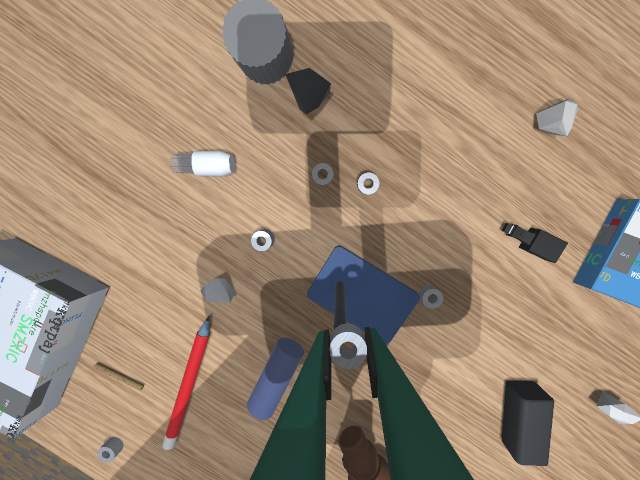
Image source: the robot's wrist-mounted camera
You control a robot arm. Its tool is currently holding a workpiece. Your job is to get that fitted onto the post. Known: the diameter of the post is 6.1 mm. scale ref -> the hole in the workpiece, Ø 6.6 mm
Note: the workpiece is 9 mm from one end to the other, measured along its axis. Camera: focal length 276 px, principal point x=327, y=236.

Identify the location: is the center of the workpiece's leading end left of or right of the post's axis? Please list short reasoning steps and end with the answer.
Leading end at x=347, y=340, post at x=340, y=327
Gap along the axis ≈ 17.3 mm
Pushed straight on, it lands at x=346, y=321
Its miss has a component of 6.7 px right
Scale that way ≈ 2.17 px/mm
Offset = 6.7 / 2.17 = 3.1 mm
Answer: right
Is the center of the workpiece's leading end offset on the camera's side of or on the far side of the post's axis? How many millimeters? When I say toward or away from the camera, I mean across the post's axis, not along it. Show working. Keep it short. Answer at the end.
Leading end at x=347, y=340, post at x=340, y=327
Gap along the axis ≈ 17.3 mm
Pushed straight on, it lands at x=346, y=321
Its miss has a component of 6.2 px towards the camera
Scale that way ≈ 2.06 px/mm
Offset = 6.2 / 2.06 = 3.0 mm
Answer: camera's side, 3.0 mm
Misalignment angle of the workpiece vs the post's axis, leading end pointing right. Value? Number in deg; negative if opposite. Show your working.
Leading end at x=347, y=340
10 mm back along its center line: x=348, y=351
If it were straight, that would be at x=348, y=354
The difference has a component of 0.0 px left
At about 2.76 px/mm, that's 0.0 / 2.76 = 0.0 mm
Its tail end leans asin(0.0 / 10) = 0° that way
Answer: 0
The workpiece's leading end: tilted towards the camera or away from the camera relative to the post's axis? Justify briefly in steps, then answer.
Leading end at x=347, y=340
10 mm back along its center line: x=348, y=351
If it were straight, that would be at x=348, y=354
The difference has a component of 2.6 px towards the camera
At about 2.58 px/mm, that's 2.6 / 2.58 = 1.0 mm
Its tail end leans asin(1.0 / 10) = 6° that way, so its leading end points away from the camera
Answer: away
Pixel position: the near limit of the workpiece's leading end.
x=347, y=323
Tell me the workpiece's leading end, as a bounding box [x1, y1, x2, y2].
[330, 323, 364, 357]
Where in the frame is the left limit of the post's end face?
x=333, y=327
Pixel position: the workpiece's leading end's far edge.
x=348, y=357
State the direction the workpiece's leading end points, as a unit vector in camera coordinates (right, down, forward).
[0.05, -0.03, 1.00]
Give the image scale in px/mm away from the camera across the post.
2.0
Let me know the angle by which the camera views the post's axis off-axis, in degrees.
26 deg
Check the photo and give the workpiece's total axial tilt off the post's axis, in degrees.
6 deg
